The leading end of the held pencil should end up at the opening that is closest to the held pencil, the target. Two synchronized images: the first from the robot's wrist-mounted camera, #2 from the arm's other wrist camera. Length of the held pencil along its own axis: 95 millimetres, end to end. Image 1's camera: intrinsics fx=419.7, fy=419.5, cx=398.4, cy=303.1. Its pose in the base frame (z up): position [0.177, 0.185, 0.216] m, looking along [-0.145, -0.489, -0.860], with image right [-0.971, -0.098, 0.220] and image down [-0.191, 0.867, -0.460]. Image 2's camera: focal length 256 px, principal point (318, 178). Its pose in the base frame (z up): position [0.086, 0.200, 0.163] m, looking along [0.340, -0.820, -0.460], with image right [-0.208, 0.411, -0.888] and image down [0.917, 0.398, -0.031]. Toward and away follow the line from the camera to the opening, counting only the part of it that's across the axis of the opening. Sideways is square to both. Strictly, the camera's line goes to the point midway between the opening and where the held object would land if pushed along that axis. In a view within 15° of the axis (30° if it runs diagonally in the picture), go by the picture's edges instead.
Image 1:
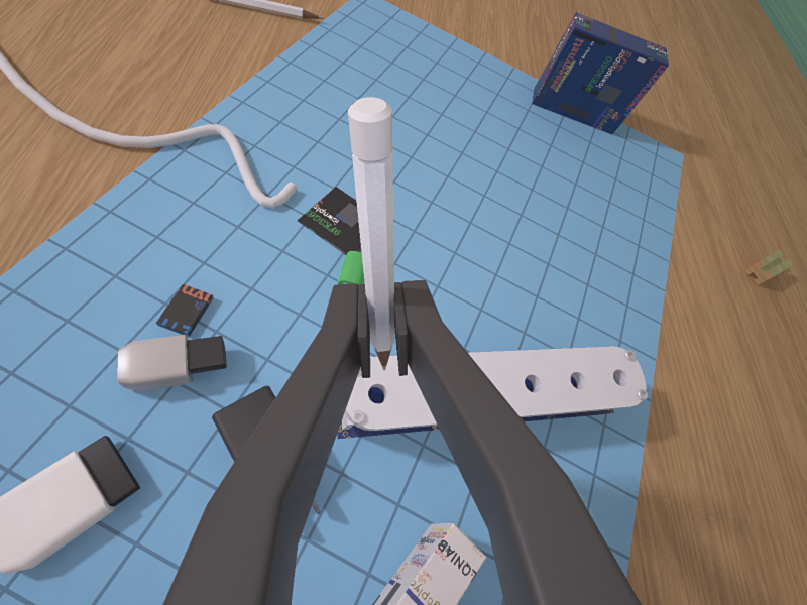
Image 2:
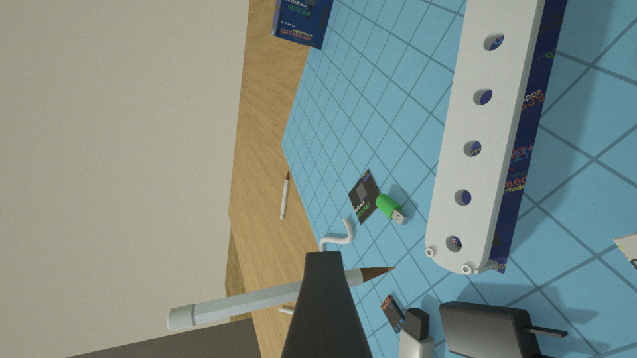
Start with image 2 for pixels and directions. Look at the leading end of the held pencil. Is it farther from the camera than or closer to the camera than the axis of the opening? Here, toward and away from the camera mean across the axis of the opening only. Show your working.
Image 2: leading end at (395, 267), opening at (453, 243)
Image 1: leading end at (384, 369), opening at (378, 393)
Let g be the gap along the axis, d the offset away from image 2's camera, and s the offset downward in image 2
s ≈ 4.4 mm
In image 2 it looks 26.8 mm out along the axis: 0.52 g + 0.85 d - 0.02 s = 26.8
In image 1 it looks -4.5 mm across the axis (down is positive): -1.0 d - 0.07 s = -4.5
Solving: g = 44.9 mm, d = 4.2 mm
Answer: farther
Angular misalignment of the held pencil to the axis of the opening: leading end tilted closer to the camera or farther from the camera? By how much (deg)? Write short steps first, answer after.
If it were straight, the held pencil would be seen about 43° from end-on
It's seen about 64° from end-on
Its rear end leans 64 - 43 = 21° farther from the camera, so its leading end points closer to the camera
Answer: closer, 21°
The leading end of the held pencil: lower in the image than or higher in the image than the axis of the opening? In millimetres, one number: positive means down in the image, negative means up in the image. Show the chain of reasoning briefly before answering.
Leading end at (395, 267), opening at (453, 243)
Gap along the axis ≈ 44.5 mm
Pushed straight in, it lands at (449, 253)
Its miss has a component of 8.5 px down in the image
Scale that way ≈ 1.96 px/mm
Offset = 8.5 / 1.96 = 4.3 mm
Answer: 4.3
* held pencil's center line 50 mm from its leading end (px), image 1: (379, 275)
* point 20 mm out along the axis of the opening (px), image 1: (387, 385)
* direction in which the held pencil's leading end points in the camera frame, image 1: [0.00, 0.61, 0.79]
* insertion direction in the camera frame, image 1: [-0.23, 0.37, 0.90]
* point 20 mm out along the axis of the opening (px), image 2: (431, 248)
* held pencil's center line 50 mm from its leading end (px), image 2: (288, 292)
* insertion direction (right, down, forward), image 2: [0.84, 0.01, 0.54]
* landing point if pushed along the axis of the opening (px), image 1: (364, 392)
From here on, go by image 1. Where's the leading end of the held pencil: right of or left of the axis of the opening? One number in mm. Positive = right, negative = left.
-6.1
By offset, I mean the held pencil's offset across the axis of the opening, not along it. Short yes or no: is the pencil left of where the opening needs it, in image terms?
Yes
